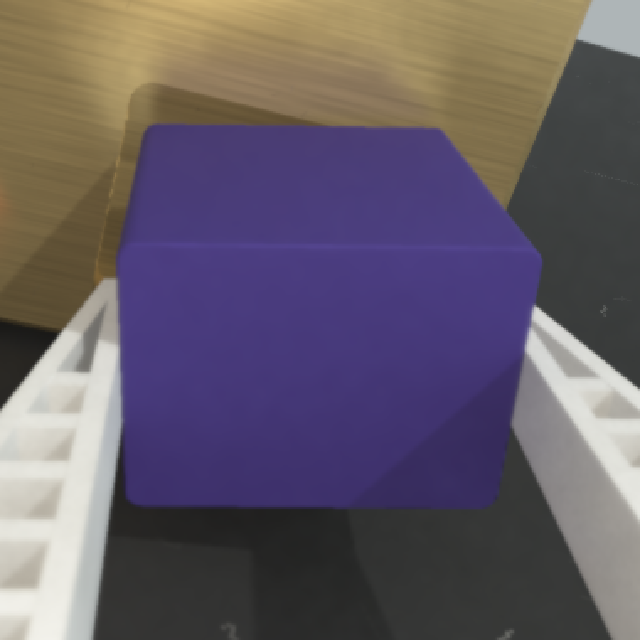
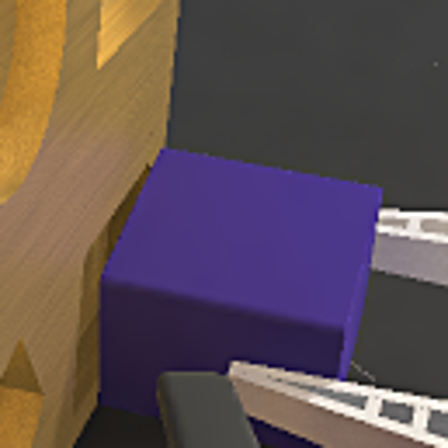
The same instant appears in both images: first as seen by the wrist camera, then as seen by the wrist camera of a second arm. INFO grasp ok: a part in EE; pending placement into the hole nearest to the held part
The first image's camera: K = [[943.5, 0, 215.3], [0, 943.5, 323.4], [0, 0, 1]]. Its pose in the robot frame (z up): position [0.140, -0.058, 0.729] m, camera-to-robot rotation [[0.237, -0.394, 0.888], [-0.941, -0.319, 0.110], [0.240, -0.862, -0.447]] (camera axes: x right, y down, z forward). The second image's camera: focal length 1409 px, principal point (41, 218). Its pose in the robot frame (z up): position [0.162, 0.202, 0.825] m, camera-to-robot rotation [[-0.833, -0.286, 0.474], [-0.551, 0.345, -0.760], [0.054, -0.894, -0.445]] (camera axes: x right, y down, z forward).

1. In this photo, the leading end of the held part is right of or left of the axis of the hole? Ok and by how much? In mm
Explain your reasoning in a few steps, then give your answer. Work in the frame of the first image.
Leading end at (289, 234), hole at (258, 228)
Gap along the axis ≈ 2.6 mm
Pushed straight in, it lands at (288, 228)
Its miss has a component of 29.4 px right
Scale that way ≈ 5.74 px/mm
Offset = 29.4 / 5.74 = 5.1 mm
Answer: 5.1 mm right
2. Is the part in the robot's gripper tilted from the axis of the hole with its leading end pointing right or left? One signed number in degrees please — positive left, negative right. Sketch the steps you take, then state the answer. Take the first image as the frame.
Leading end at (289, 234)
50 mm back along its center line: (319, 384)
If it were straight, that would be at (319, 384)
The difference has a component of 0.0 px left
At about 8.01 px/mm, that's 0.0 / 8.01 = 0.0 mm
Its rear end leans asin(0.0 / 50) = 0° that way
Answer: 0
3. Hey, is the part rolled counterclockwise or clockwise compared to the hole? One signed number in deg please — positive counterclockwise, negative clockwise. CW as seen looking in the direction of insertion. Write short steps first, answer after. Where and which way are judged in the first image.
Across its leading end, its midline runs from (144, 232) to (433, 236)
Matched to the hole, that would run from (147, 201) to (426, 265)
So it's rolled about 13° counterclockwise
Answer: 13
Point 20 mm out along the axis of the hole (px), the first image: (264, 276)
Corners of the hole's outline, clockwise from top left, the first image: (134, 77), (441, 152), (365, 358), (88, 298)
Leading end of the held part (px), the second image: (130, 273)
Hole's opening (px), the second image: (113, 285)
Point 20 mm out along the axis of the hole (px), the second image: (200, 304)
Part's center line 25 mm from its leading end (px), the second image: (239, 296)
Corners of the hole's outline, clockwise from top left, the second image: (151, 158), (136, 310), (71, 424), (84, 255)
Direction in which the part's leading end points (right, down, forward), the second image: [-0.94, -0.19, 0.27]
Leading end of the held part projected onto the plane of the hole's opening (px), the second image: (119, 271)
